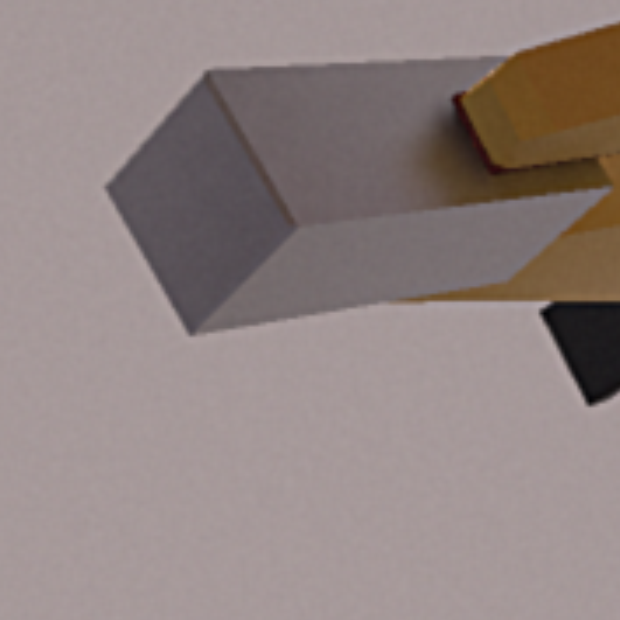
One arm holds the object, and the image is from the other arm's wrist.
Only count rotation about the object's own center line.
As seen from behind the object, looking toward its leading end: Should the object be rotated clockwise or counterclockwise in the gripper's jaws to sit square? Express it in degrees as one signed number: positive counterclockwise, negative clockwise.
5
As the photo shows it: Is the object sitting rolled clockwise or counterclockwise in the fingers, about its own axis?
Counterclockwise
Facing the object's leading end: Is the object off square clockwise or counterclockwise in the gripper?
Counterclockwise
